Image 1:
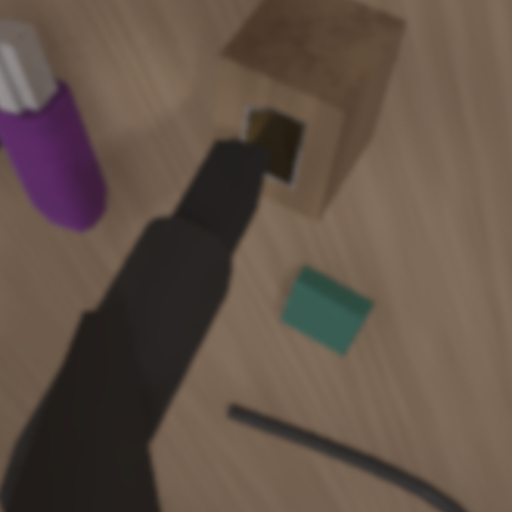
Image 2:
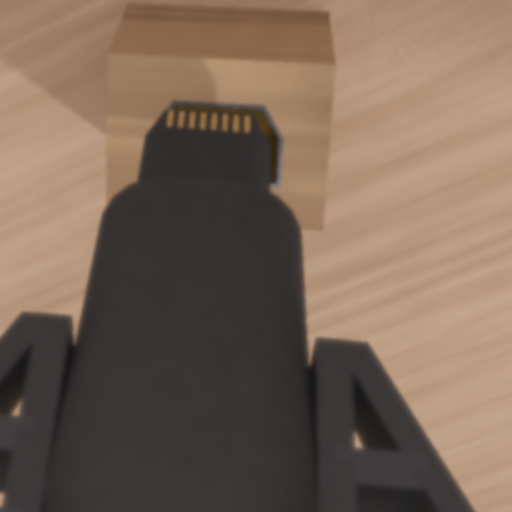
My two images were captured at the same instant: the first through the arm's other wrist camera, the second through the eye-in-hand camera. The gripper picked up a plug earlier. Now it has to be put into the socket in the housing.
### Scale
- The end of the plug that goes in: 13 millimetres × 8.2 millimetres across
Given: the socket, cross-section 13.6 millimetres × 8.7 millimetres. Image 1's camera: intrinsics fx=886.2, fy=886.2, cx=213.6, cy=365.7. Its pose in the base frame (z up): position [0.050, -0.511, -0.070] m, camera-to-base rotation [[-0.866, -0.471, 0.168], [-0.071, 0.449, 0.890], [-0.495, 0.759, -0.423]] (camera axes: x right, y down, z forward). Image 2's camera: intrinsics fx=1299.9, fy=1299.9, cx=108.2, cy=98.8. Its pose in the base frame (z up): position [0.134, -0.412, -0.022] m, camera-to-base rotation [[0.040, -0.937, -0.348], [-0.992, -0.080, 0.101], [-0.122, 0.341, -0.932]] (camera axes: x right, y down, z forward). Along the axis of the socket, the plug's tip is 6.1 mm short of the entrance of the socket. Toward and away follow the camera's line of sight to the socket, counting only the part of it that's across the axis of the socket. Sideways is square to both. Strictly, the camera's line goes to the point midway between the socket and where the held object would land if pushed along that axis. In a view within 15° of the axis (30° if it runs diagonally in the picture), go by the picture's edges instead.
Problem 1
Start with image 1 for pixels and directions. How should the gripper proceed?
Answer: Tilt the plug's back end 5° left and 3° away from the camera, pivoting on its tip. Shift the plug 0.17 cm right and 0.15 cm toward the camera. Then slide it straight in.
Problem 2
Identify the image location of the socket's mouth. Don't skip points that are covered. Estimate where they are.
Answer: (271, 144)
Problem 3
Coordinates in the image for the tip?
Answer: (238, 170)
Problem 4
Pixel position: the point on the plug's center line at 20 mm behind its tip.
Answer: (181, 272)
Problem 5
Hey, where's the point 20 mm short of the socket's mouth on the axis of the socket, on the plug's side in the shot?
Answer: (203, 239)
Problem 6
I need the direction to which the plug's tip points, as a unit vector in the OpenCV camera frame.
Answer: [0.40, -0.79, 0.46]
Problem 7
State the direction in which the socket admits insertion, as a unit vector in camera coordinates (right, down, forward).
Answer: [0.50, -0.76, 0.42]
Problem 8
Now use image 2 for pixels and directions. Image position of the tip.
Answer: (206, 146)
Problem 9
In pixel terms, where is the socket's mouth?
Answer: (216, 143)
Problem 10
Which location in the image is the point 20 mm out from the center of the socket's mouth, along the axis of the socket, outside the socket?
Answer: (207, 221)
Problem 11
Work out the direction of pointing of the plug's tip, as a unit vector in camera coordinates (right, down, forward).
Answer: [0.10, -0.44, 0.89]
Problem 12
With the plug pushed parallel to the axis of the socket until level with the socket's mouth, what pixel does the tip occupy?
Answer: (209, 125)
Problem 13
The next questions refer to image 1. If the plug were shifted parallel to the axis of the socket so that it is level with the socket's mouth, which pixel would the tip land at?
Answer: (258, 142)
